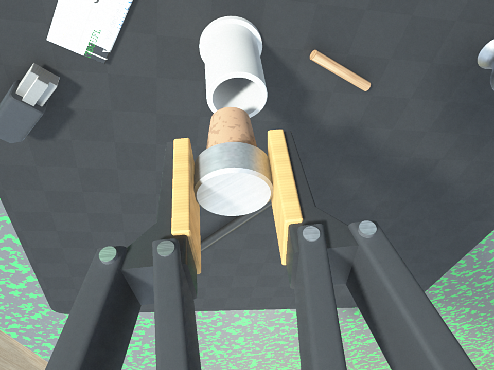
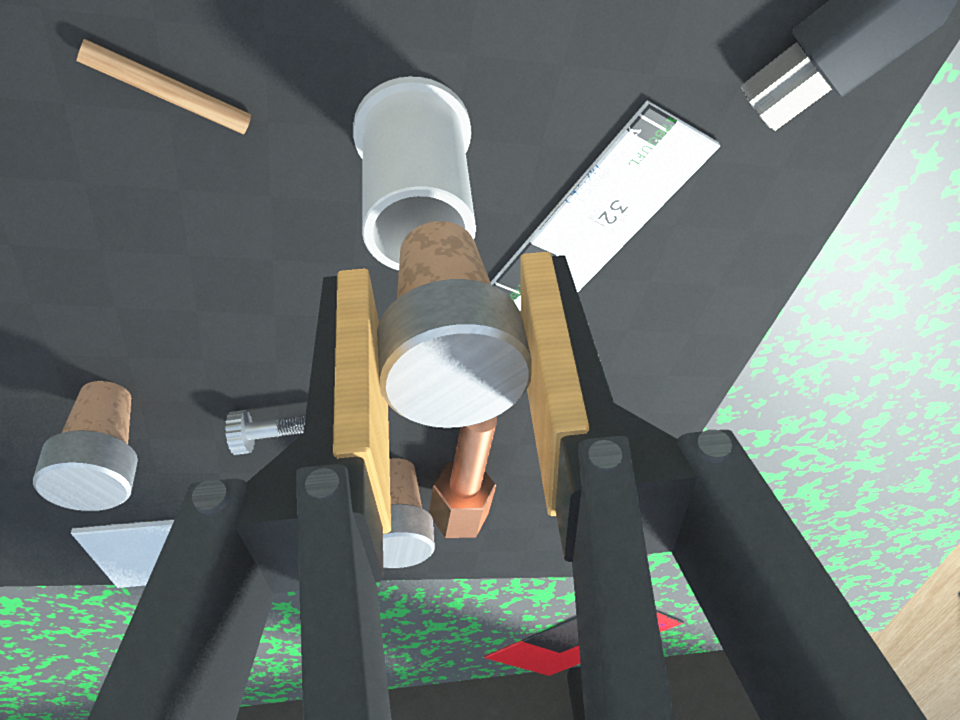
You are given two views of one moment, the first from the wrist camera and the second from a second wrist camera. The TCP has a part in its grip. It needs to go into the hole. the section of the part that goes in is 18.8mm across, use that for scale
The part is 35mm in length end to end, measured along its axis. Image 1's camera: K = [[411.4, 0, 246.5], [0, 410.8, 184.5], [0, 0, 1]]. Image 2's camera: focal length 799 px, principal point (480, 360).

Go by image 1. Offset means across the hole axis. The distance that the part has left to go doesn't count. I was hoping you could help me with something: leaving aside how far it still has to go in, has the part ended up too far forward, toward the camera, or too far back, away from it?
back
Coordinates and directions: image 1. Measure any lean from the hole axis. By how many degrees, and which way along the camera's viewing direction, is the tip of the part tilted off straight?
2.3° toward the camera
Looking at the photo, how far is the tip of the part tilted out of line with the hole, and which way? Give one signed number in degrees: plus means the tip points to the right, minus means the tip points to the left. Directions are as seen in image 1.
2.4°
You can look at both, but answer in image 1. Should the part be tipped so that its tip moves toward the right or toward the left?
Its tip should move toward the left.
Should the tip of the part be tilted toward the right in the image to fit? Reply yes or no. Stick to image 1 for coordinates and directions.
no
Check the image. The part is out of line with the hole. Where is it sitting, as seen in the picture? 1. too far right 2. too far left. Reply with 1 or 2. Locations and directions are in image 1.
2
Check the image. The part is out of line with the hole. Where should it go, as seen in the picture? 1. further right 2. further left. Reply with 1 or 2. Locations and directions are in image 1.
1
